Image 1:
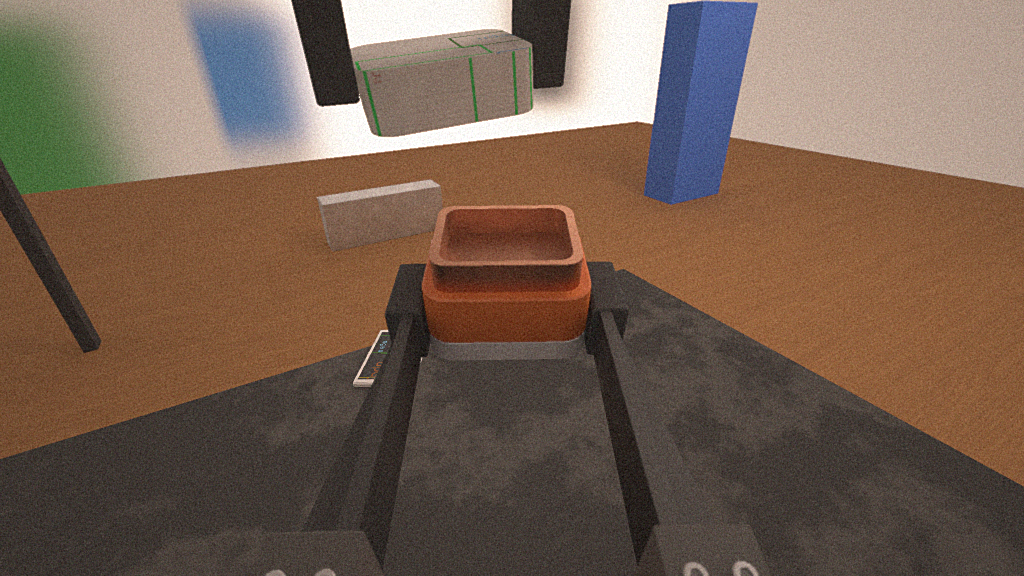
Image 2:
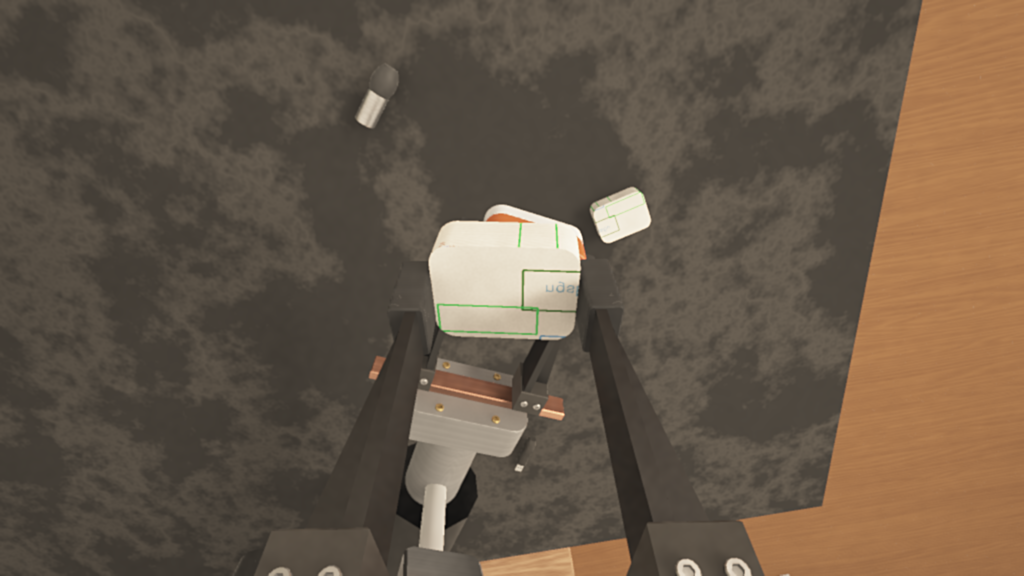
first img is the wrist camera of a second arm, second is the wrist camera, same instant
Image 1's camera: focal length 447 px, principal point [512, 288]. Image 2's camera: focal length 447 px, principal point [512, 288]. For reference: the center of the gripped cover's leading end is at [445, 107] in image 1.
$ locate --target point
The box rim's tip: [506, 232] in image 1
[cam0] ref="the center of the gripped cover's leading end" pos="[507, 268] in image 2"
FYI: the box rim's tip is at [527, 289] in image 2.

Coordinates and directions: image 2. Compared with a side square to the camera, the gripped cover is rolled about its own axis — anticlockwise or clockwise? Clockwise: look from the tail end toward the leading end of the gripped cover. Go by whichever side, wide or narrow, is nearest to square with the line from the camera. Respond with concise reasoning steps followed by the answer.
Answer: Across its leading end, its midline runs from [441, 266] to [574, 270]
Square to the camera, that would run from [441, 260] to [573, 276]
So it's rolled about 6° anticlockwise
Answer: anticlockwise

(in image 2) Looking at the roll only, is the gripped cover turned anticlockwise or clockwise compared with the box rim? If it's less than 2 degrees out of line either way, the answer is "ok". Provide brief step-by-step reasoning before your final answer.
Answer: Across its leading end, its midline runs from [441, 266] to [574, 270]
Matched to the box rim, that would run from [443, 248] to [569, 287]
So it's rolled about 19° anticlockwise
Answer: anticlockwise

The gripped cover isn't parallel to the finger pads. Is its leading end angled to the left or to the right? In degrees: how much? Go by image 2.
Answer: 4 degrees right

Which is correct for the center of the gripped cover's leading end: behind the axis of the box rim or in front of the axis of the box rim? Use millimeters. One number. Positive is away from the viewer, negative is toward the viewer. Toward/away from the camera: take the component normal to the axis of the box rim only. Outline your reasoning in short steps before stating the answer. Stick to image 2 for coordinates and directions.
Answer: Image 2: leading end at [507, 268], box rim at [527, 289]
Image 1: leading end at [445, 107], box rim at [506, 232]
Let g be the gap along the axis, d the offset away from image 2's camera, and s the offset to the right in image 2
s ≈ -7.7 mm
In image 2 it looks -7.8 mm out along the axis: 0.61 g + 0.79 d + 0.03 s = -7.8
In image 1 it looks 37.6 mm out along the axis: 0.84 g - 0.51 d + 0.18 s = 37.6
Solving: g = 27.6 mm, d = -30.9 mm
Answer: -30.9

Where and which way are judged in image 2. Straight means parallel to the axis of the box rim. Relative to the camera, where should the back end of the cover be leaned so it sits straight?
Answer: Away from the camera

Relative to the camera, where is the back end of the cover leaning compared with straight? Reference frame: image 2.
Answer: Toward the camera

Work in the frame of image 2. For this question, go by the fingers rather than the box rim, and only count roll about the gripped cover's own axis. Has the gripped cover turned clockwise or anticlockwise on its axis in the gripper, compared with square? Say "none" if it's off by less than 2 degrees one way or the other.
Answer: none
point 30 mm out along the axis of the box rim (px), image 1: [504, 131]
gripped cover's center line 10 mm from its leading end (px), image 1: [440, 71]
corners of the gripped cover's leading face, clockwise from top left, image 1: [361, 103], [500, 81], [541, 111], [373, 141]
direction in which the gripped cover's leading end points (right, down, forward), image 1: [0.06, 0.77, 0.63]
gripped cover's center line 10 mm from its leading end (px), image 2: [505, 284]
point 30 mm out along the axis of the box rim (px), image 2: [529, 336]
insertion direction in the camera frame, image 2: [0.01, -0.61, 0.80]
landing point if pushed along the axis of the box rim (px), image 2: [508, 229]
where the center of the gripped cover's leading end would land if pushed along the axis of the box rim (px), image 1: [453, 190]

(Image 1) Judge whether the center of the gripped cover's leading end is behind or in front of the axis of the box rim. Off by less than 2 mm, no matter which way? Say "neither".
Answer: behind

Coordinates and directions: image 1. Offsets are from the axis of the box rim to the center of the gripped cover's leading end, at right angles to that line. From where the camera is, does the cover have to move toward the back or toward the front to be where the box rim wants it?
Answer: front
